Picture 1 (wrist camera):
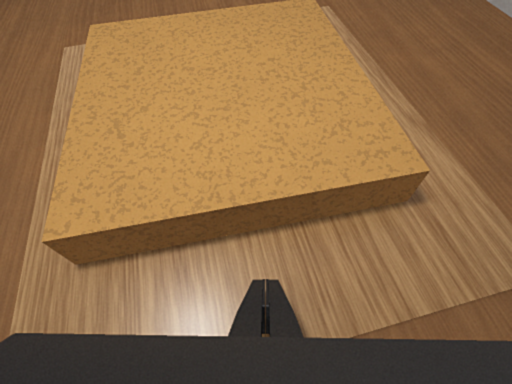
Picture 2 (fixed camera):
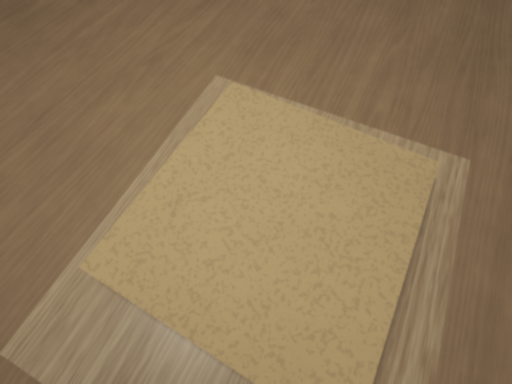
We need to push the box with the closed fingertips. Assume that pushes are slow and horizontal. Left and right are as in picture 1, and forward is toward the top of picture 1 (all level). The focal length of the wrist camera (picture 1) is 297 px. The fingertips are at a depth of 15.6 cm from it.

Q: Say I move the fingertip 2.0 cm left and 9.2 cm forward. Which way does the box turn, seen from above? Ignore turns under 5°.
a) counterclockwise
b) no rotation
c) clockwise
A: b
